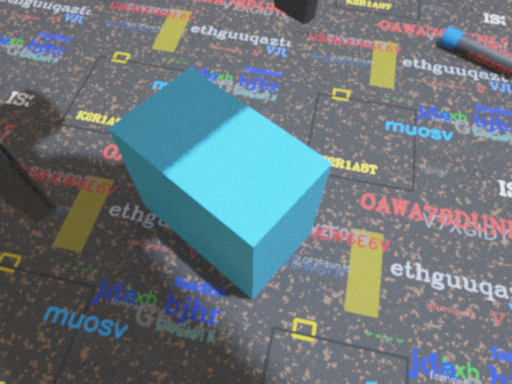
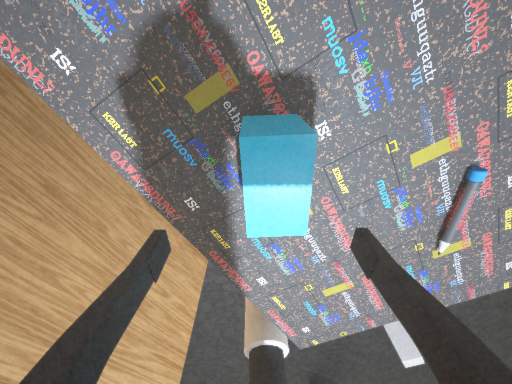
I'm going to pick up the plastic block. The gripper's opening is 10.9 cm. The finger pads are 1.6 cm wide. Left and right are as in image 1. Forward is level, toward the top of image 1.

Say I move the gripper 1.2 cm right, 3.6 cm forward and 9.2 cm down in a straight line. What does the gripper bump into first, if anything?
Nothing
